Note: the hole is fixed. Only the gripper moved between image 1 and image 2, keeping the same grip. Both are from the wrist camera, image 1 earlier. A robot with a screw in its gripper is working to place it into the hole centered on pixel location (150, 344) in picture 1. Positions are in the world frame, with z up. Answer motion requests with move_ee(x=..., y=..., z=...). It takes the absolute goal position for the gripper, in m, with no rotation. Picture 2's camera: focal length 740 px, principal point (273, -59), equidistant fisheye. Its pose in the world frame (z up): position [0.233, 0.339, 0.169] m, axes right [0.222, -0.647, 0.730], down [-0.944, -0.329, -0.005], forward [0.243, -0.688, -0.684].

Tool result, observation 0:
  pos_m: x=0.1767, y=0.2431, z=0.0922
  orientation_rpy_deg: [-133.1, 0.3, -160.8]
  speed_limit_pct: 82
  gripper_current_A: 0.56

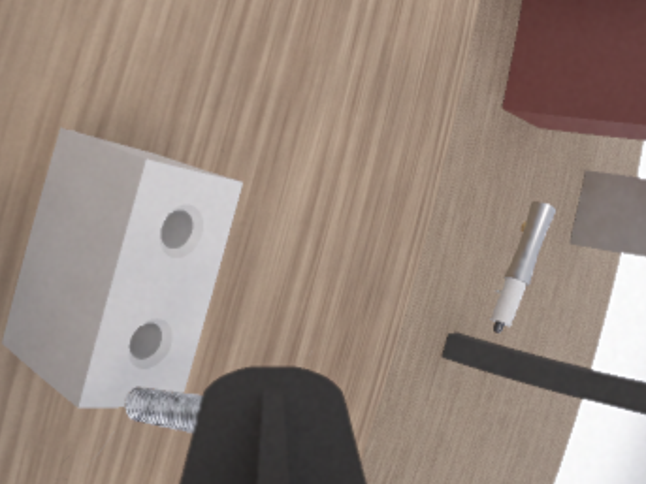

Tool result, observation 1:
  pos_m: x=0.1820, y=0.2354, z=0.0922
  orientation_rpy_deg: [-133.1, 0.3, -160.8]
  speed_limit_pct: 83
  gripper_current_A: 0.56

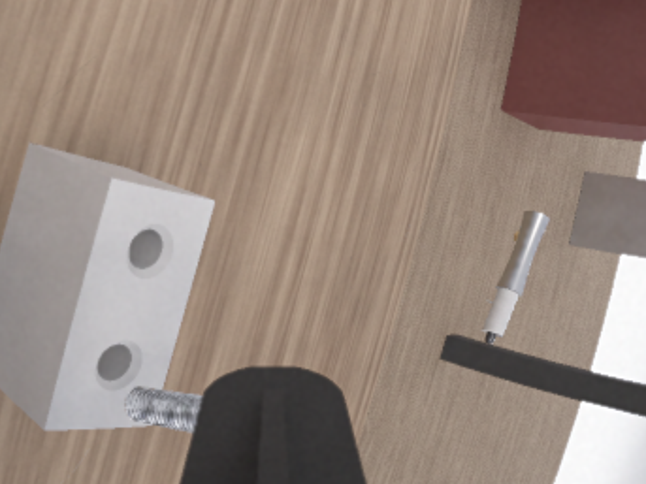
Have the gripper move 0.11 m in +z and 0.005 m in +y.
move_ee(x=0.1820, y=0.2404, z=0.2022)

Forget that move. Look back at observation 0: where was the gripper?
x=0.1767, y=0.2431, z=0.0922

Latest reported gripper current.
0.56 A
